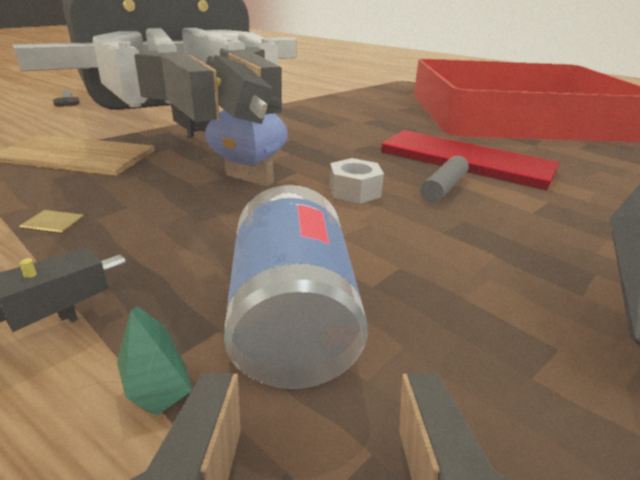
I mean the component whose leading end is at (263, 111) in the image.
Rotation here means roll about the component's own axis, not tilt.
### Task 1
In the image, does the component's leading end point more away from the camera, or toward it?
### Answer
toward

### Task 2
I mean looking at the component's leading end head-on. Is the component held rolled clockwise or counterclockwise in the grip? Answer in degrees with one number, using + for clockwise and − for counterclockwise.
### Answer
+19

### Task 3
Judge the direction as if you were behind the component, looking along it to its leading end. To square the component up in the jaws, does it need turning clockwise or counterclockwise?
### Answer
clockwise
